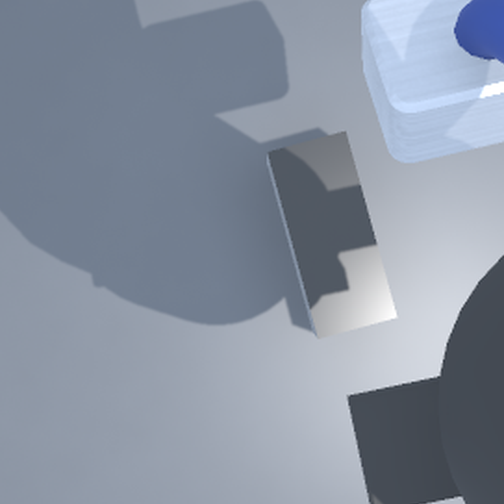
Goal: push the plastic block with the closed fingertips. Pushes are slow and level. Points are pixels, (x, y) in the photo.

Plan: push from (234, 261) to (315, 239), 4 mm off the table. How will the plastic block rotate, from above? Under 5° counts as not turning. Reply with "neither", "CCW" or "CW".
neither
